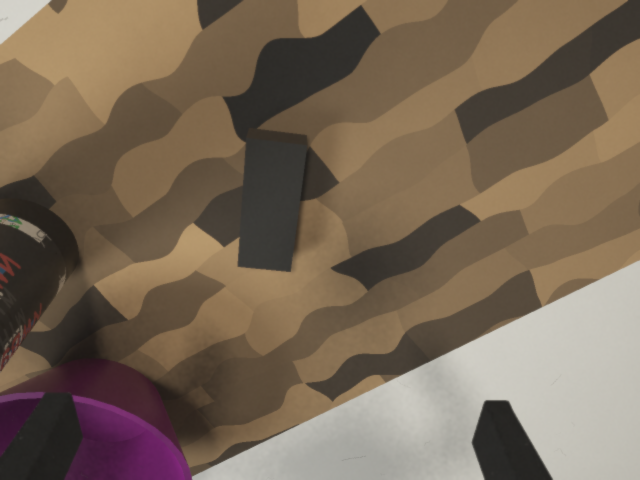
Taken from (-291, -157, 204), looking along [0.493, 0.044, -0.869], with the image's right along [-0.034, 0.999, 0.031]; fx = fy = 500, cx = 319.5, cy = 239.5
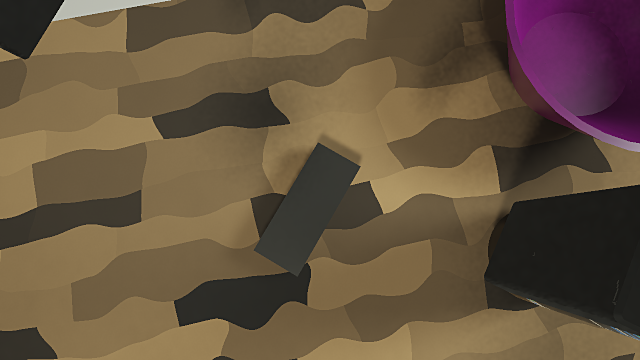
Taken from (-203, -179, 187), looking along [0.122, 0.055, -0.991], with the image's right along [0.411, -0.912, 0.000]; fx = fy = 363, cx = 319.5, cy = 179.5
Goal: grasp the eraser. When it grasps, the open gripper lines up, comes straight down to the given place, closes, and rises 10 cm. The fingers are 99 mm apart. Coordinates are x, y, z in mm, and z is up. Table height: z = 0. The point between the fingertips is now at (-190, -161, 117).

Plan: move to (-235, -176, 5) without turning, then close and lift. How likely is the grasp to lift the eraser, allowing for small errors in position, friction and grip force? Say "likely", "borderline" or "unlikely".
unlikely
